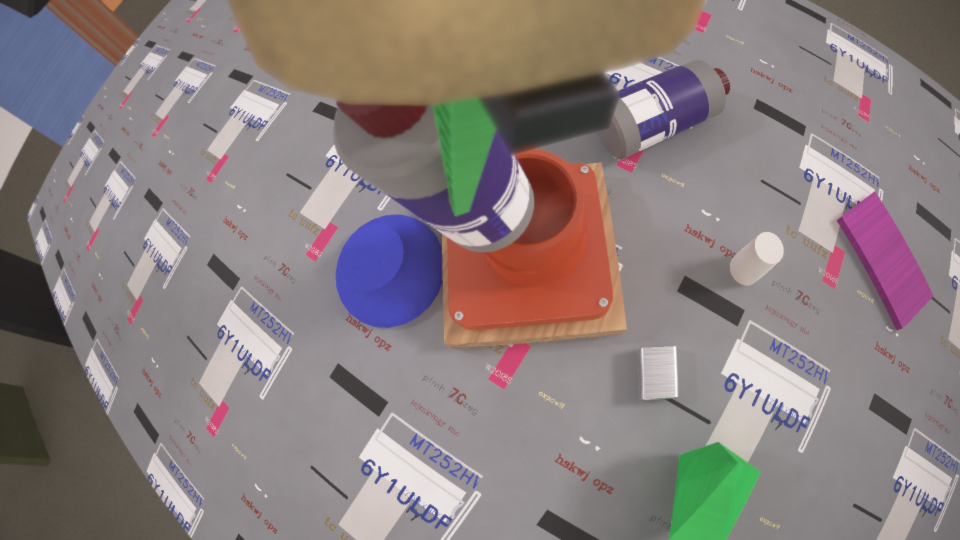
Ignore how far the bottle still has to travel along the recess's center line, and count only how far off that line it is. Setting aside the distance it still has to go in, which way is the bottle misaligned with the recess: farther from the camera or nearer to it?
Nearer
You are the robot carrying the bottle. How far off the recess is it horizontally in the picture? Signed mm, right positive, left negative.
-16 mm
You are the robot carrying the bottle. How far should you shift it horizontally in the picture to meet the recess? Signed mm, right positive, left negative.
+16 mm
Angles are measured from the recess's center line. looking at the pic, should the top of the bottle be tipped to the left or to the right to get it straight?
right
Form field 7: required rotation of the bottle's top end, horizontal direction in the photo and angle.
Right, 7°
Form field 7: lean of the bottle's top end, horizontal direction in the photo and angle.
Left, 7°
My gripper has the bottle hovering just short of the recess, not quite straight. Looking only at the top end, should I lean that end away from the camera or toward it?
Away from the camera.
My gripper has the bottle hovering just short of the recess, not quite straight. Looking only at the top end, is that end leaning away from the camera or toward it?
Toward the camera.
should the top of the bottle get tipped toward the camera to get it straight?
no
